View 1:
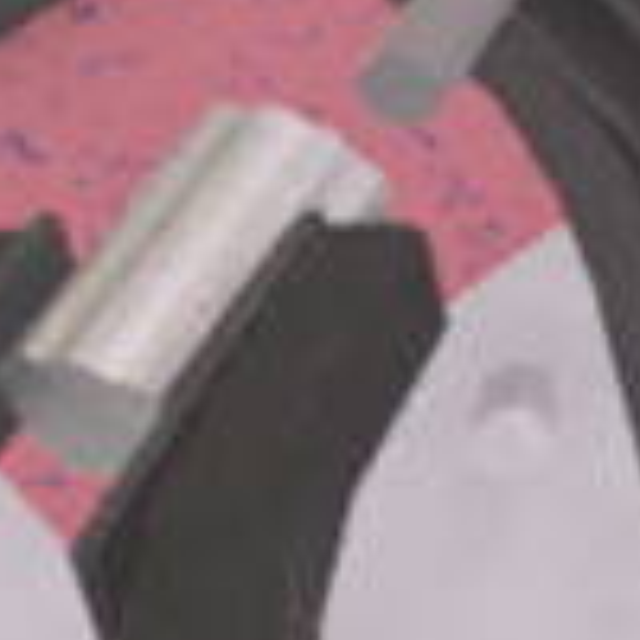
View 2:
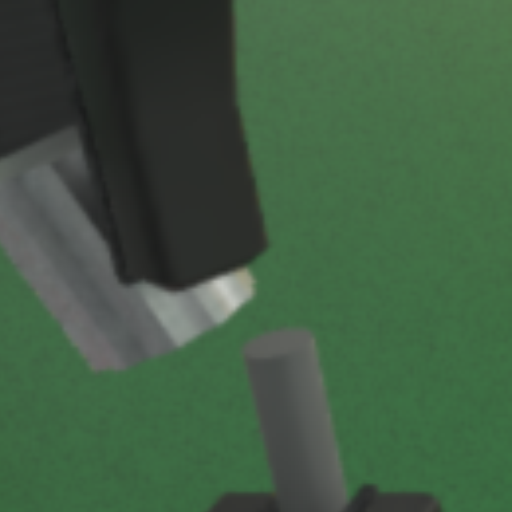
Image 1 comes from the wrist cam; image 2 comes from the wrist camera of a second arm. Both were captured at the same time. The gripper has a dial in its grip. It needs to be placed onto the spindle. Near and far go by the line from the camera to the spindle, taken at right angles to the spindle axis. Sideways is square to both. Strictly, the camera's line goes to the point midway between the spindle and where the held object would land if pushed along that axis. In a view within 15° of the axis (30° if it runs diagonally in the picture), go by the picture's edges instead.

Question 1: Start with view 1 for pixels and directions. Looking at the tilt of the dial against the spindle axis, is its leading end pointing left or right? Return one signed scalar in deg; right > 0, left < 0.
+1
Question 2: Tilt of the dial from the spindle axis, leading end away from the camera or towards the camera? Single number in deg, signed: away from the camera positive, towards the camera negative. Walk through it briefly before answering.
If it were straight, the dial would be seen about 45° from end-on
It's seen about 63° from end-on
Its rear end leans 63 - 45 = 18° away from the camera, so its leading end points towards the camera
So: -18
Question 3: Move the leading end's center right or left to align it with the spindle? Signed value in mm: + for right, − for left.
+2.9
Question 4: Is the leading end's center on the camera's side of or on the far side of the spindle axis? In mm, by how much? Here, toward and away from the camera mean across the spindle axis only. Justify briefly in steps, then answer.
View 1: leading end at (294, 175), spindle at (400, 91)
View 2: leading end at (176, 324), spindle at (277, 342)
Let g be the gap along the axis, d the offset away from view 1's camera, and s the offset to the right in view 1
s ≈ -2.9 mm
In view 1 it looks 9.0 mm out along the axis: 0.67 g + 0.74 d + 0.01 s = 9.0
In view 2 it looks -8.8 mm across the axis (right is positive): -0.98 d - 0.22 s = -8.8
Solving: g = 2.8 mm, d = 9.6 mm
So: Far side, 9.6 mm
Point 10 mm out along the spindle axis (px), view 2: (259, 260)
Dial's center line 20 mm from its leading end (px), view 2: (66, 166)
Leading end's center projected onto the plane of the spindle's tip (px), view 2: (181, 346)
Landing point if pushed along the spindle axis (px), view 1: (310, 153)
